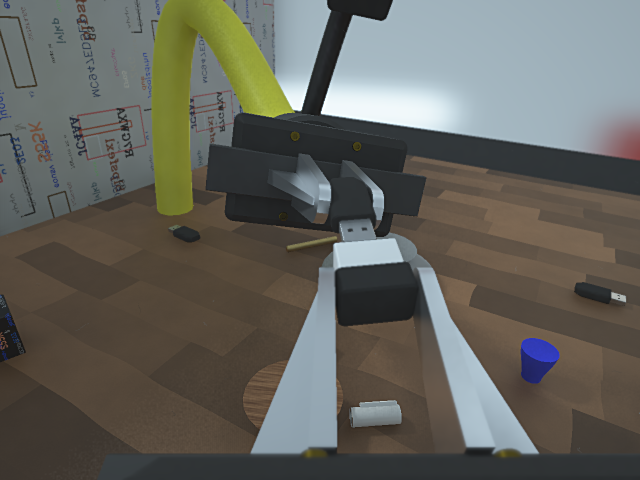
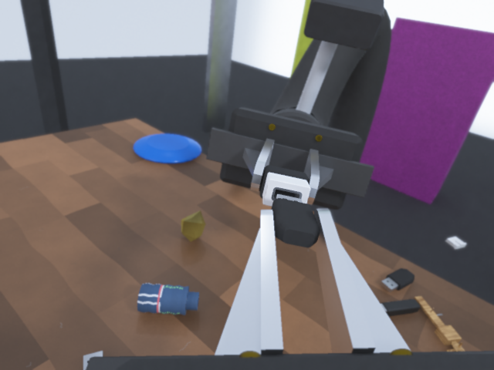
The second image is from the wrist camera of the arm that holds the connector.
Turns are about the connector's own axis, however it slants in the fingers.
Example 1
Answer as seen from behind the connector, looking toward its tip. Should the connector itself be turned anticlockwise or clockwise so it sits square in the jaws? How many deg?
14° anticlockwise

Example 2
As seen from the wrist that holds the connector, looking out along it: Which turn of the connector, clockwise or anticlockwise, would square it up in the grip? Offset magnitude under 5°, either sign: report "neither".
Anticlockwise

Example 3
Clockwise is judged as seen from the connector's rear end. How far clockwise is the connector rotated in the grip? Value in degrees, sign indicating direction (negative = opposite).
14
